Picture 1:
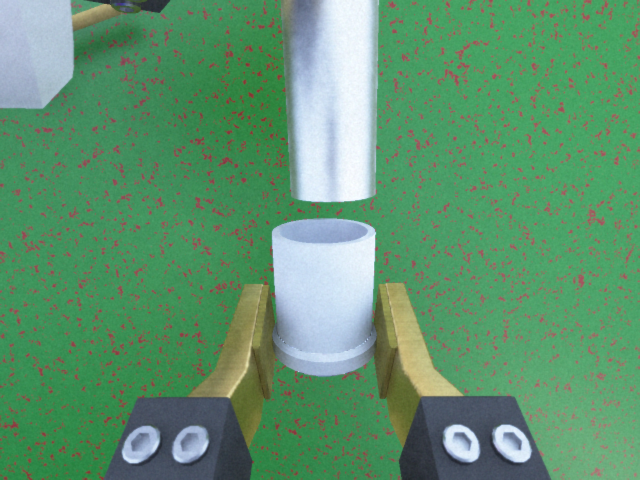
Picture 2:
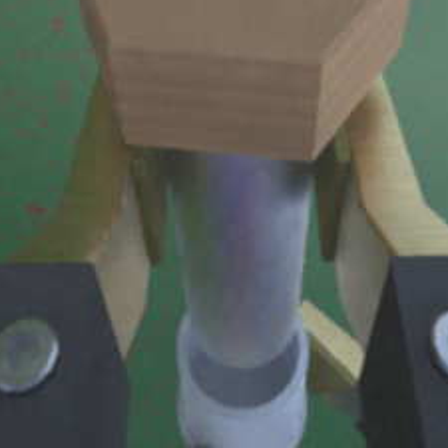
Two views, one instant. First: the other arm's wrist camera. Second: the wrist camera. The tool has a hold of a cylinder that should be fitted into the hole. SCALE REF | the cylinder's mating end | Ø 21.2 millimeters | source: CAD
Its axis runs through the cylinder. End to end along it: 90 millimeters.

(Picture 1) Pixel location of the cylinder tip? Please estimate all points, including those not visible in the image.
[332, 194]
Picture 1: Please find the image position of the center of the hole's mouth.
[323, 230]
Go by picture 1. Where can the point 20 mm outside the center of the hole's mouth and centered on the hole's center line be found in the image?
[322, 149]
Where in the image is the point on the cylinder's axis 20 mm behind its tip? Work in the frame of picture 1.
[331, 109]
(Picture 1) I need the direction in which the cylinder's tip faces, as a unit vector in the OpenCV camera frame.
[0.03, 0.96, 0.29]
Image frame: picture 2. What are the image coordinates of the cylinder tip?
[243, 308]
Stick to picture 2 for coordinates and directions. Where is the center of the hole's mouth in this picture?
[242, 344]
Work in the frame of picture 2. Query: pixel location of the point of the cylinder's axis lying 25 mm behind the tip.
[241, 243]
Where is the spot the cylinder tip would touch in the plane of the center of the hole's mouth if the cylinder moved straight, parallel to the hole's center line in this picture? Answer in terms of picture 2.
[242, 328]
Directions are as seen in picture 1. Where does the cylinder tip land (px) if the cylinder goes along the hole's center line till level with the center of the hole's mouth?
[332, 228]
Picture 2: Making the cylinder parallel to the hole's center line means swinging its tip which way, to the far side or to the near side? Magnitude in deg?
1° to the near side
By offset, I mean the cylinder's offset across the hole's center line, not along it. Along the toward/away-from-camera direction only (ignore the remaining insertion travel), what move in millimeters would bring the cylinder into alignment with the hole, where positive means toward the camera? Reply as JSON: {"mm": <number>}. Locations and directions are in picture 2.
{"mm": 3.0}
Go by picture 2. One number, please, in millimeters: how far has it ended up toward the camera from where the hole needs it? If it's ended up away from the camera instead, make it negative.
-3.0 mm
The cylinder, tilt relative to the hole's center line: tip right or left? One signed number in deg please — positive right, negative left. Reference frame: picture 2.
+1
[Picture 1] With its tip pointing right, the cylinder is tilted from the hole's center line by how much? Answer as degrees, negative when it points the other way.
+1
